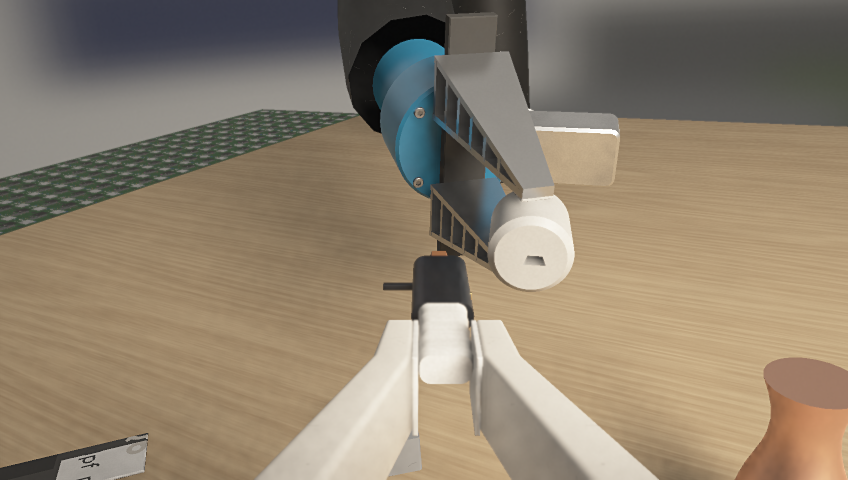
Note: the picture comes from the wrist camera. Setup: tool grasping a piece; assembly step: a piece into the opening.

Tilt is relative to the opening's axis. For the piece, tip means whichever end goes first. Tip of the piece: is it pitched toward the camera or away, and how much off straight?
Away, 8°

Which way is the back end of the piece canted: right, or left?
It's canted right.

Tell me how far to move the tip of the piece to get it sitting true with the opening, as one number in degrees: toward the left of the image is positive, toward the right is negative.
-7°

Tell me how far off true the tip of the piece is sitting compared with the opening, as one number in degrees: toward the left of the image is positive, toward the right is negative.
7°

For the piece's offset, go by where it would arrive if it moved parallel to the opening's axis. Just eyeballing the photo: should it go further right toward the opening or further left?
It should go further right.

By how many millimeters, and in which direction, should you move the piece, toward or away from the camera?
3 mm away from the camera

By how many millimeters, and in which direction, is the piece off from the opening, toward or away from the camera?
3 mm toward the camera

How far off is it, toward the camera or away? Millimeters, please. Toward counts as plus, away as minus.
+3 mm
